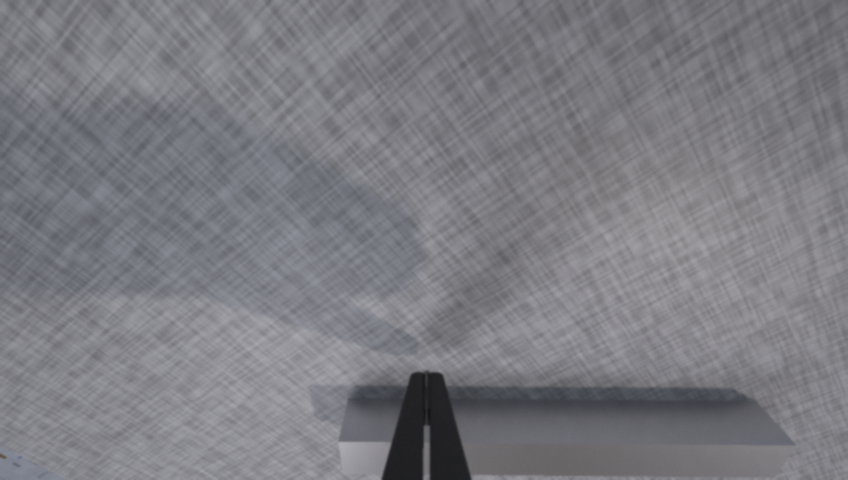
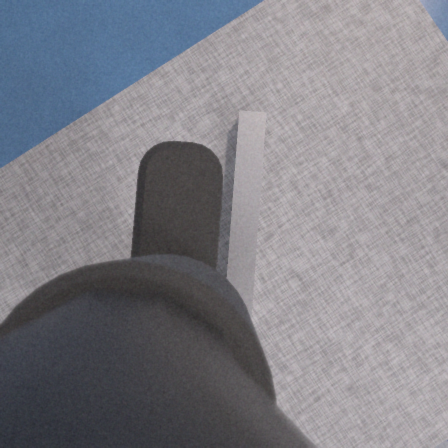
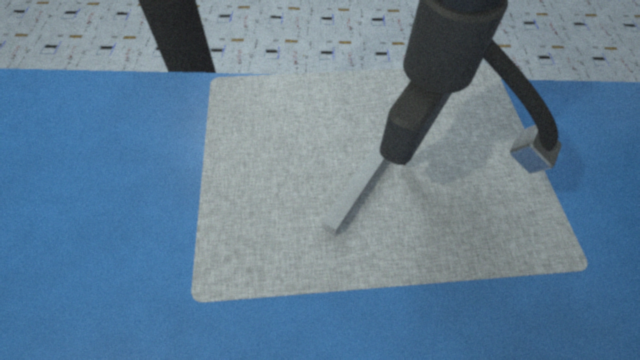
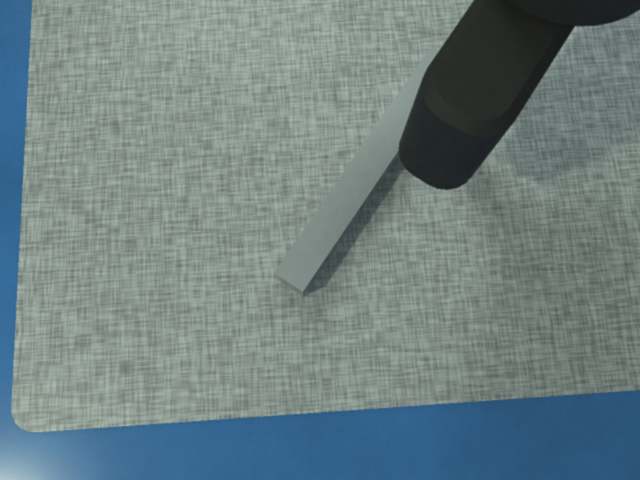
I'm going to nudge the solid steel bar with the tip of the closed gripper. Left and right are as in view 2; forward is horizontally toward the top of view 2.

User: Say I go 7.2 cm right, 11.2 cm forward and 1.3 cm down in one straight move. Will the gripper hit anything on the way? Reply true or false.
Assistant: true
